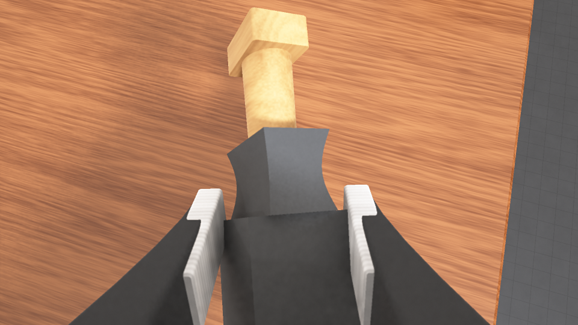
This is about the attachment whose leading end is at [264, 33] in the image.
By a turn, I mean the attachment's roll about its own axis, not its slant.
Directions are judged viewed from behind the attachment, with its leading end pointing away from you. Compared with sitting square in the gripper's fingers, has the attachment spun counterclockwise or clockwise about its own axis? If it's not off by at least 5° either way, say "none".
Clockwise
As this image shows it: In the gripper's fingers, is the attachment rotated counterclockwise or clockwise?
Clockwise
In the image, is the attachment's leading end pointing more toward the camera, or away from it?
Away
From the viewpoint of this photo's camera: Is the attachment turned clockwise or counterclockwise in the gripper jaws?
Clockwise
